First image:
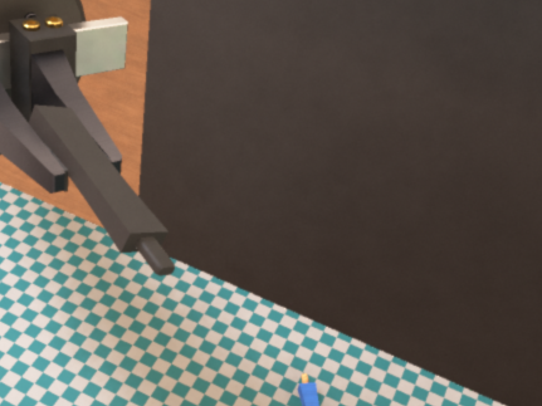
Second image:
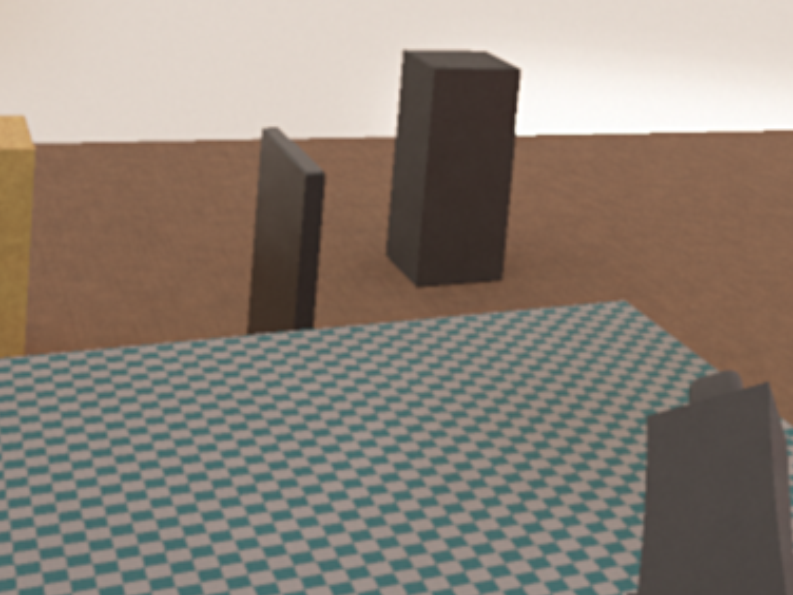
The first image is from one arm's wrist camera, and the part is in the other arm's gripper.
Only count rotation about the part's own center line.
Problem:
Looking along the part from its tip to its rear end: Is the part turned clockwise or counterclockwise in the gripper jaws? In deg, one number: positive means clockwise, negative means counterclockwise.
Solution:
17
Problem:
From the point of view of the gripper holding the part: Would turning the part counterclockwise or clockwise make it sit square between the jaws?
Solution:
clockwise
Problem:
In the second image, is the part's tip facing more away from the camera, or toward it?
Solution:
away
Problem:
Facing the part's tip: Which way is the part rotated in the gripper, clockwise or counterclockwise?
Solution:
clockwise
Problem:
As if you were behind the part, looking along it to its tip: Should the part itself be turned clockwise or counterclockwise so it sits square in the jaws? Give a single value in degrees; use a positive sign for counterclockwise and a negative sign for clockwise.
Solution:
-17
